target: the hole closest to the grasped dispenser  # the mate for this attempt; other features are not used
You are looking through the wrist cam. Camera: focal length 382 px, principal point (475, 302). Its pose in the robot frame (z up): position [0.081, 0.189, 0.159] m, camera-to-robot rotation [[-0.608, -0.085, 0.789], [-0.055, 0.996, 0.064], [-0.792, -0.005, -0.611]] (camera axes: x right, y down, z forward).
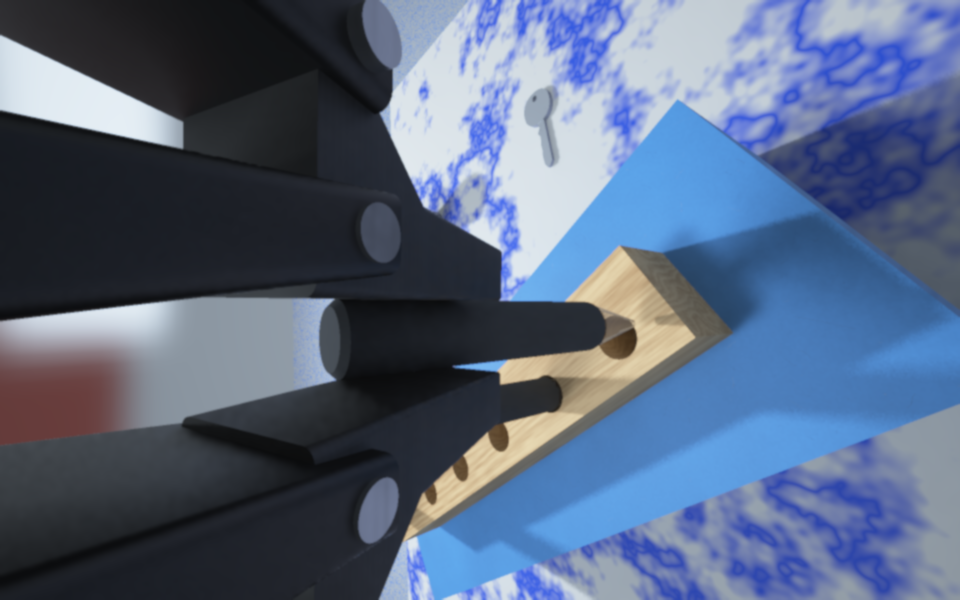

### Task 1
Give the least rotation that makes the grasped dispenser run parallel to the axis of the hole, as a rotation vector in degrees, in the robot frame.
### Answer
[0, 0, 0]
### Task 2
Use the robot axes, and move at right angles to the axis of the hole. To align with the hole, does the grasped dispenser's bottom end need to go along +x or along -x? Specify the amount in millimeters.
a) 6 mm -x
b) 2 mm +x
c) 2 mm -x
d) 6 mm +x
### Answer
d
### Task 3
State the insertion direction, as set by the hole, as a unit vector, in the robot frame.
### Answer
[0.00, 0.00, -1.00]
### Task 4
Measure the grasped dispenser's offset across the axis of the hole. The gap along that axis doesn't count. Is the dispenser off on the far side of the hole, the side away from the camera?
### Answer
No
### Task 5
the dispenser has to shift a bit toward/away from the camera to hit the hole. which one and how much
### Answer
away, 7 mm
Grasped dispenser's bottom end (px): (631, 323)
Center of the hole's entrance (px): (616, 337)
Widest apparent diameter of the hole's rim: 45 px
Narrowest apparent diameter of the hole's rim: 39 px
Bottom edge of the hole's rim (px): (618, 359)
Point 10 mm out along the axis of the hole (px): (594, 339)
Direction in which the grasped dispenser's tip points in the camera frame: [0.79, 0.01, 0.62]
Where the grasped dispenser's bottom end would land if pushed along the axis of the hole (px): (638, 323)
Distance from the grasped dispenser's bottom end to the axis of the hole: 8 mm
